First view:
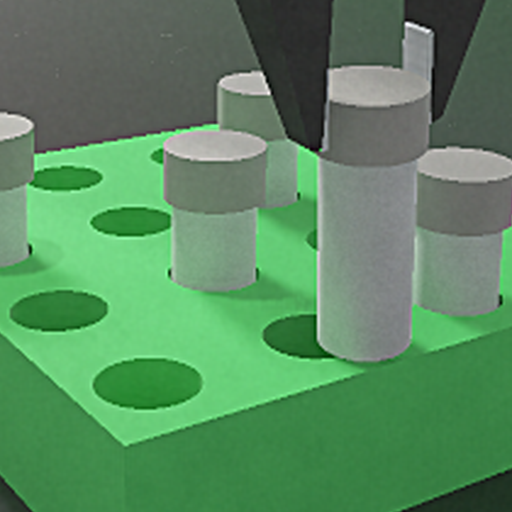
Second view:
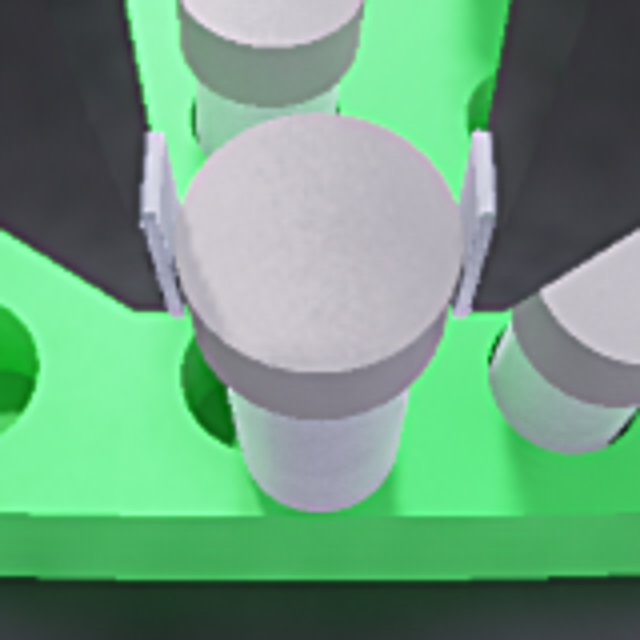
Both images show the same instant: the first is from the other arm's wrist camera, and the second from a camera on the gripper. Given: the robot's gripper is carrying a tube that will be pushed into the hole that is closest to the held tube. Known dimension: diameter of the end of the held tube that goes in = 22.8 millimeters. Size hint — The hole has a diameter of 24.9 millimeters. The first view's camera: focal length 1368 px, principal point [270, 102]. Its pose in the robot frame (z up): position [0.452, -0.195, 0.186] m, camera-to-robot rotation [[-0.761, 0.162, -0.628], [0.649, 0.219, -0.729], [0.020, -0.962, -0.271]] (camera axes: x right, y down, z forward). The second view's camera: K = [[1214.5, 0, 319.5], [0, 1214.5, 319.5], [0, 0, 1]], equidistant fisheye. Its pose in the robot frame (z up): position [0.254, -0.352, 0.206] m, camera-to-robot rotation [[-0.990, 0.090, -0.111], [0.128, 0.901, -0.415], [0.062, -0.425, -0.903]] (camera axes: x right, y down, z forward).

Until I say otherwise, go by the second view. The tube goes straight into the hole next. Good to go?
No. Swing the tube's top 3° right and 3° to the far side, pivoting on its tip. Shift the tube 9.0 mm left and 9.0 mm to the far side. Then guide it straight in.
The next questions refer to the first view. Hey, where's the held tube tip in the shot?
[363, 340]
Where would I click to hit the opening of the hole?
[313, 336]
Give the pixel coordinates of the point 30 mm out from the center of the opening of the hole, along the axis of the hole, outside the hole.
[316, 220]
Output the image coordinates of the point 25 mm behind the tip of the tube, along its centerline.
[365, 246]
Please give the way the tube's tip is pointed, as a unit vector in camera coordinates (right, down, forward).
[0.00, 0.94, 0.34]
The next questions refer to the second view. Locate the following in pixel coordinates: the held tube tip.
[319, 436]
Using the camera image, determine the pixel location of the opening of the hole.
[264, 374]
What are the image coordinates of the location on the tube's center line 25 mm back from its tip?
[319, 378]
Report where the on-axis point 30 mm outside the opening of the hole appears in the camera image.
[269, 282]
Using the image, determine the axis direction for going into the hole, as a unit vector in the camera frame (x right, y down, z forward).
[-0.06, 0.42, 0.90]
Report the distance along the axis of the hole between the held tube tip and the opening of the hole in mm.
1.0 mm
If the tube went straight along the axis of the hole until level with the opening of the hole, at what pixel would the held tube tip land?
[318, 438]
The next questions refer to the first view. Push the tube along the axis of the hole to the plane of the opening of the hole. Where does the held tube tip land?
[363, 343]
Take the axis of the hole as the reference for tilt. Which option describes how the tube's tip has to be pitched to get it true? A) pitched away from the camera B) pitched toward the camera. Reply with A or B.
B
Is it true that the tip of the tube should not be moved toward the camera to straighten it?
No
